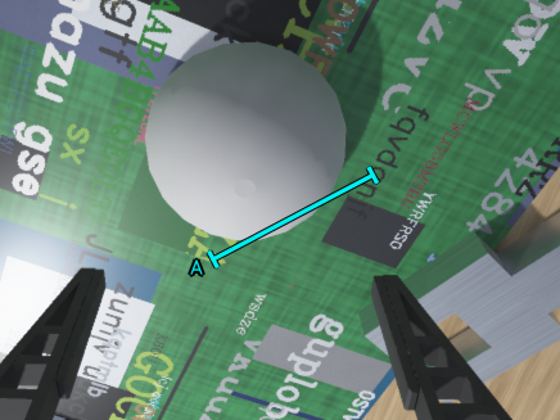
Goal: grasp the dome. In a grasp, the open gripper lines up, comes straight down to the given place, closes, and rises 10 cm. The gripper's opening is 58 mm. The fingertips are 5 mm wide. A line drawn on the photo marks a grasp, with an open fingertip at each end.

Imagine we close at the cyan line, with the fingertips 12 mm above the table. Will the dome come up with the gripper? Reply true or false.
false
